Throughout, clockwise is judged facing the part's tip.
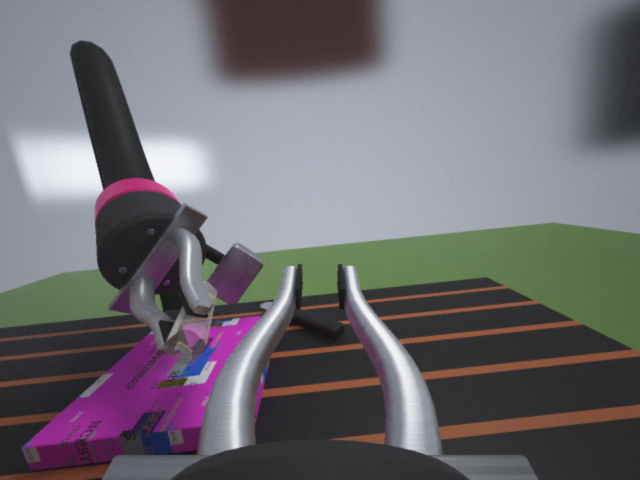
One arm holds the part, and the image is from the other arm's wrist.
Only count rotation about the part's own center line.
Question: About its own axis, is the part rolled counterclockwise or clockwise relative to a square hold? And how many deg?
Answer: clockwise, 16°
